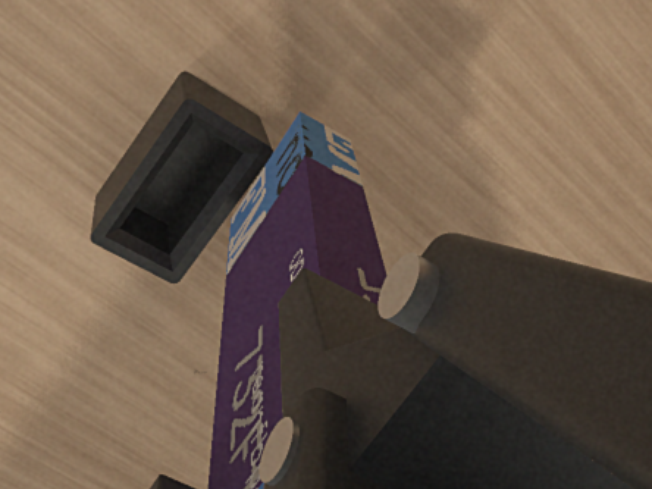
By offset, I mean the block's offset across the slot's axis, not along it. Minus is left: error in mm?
20.8 mm
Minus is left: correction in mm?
-20.8 mm
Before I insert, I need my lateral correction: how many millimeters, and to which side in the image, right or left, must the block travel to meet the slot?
20.8 mm, left
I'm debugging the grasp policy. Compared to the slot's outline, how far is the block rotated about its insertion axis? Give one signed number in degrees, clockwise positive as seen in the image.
-5°
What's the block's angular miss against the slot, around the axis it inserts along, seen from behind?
5 degrees counterclockwise
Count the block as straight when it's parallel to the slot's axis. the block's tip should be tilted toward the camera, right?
yes
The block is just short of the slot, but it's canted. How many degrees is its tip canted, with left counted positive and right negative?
-8°
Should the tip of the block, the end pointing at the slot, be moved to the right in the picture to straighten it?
No
